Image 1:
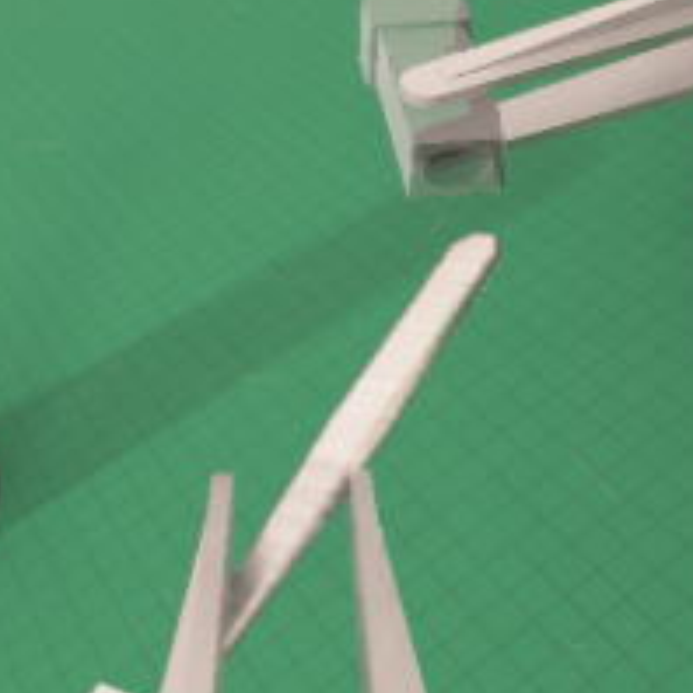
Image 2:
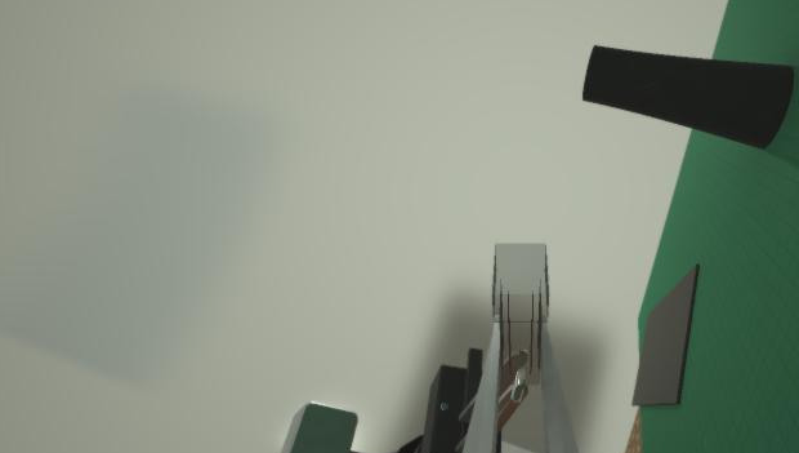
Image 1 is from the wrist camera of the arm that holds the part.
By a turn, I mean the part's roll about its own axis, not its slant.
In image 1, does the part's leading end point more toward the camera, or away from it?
Away
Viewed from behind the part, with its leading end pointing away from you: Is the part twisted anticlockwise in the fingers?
Yes
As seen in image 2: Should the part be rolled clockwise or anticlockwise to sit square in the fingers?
Anticlockwise
